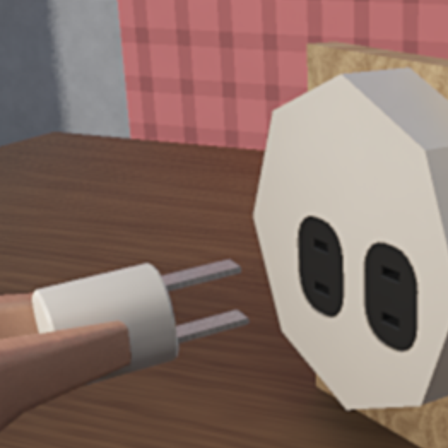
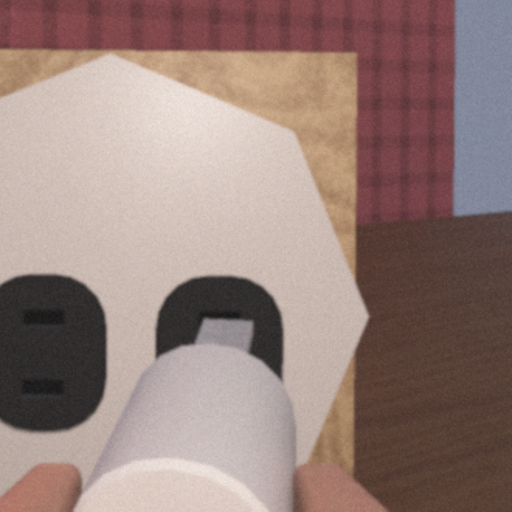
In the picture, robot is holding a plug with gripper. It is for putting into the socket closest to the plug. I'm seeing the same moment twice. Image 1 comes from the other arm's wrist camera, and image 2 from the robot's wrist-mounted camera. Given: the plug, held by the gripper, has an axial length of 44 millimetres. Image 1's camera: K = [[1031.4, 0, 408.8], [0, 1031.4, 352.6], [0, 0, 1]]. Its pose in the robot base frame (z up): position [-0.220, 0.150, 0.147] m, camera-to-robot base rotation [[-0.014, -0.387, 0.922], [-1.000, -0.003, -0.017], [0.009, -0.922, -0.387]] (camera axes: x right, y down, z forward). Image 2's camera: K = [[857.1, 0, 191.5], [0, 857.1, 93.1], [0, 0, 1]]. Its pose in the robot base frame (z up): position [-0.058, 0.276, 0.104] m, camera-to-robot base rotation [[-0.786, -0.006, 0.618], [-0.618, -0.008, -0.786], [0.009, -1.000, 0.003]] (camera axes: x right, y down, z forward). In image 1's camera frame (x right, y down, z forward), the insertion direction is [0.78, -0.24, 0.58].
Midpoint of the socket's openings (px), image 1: (389, 297)
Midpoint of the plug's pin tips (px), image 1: (240, 291)
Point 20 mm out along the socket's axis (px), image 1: (326, 314)
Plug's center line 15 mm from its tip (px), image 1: (178, 307)
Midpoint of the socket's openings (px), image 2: (219, 355)
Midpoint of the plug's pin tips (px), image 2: (229, 372)
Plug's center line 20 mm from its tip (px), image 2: (210, 447)
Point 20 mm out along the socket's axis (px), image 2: (223, 393)
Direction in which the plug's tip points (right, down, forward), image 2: [0.14, -0.08, 0.99]
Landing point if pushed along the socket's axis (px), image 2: (218, 294)
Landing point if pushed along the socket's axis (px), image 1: (389, 256)
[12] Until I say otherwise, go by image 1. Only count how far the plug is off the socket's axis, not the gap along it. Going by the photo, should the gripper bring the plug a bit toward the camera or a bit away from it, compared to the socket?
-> A bit away from the camera, 4.1 mm.
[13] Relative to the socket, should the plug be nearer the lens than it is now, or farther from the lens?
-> Farther
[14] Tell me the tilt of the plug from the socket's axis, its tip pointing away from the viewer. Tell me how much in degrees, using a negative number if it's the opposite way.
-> -10
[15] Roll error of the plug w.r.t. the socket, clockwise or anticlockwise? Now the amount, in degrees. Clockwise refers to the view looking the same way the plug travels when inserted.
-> 1° anticlockwise
